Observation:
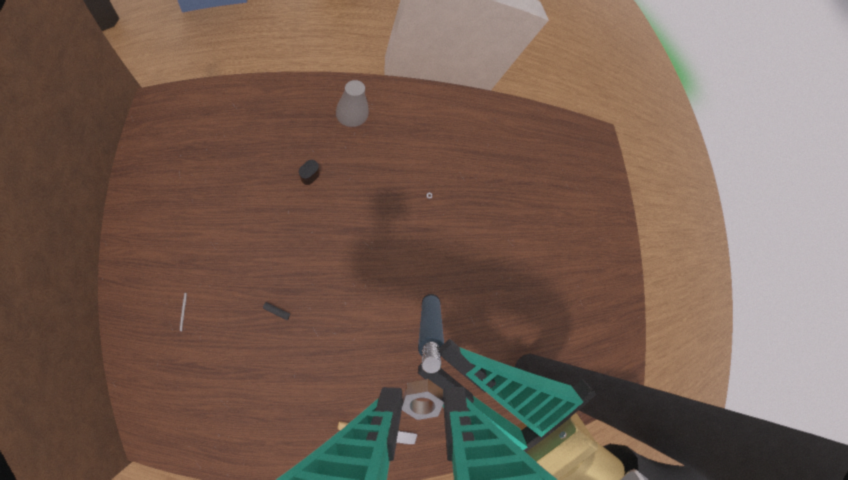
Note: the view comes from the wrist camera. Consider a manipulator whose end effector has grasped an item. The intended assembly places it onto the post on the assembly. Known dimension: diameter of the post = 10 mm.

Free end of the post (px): [431, 365]
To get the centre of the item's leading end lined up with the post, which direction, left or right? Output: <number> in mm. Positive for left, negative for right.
-3.8
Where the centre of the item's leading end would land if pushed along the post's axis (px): [423, 367]
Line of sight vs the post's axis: 30°
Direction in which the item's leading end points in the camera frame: [0.00, -0.21, 0.98]
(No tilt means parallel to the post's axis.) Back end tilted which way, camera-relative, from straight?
Away from the camera.
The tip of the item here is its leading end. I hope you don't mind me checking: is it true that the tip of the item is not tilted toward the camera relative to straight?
No
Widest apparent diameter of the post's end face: 19 px
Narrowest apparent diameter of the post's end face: 16 px
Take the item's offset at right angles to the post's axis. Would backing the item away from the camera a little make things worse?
Yes
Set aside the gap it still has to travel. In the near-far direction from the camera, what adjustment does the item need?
Move it nearer the camera.
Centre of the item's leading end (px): [422, 393]
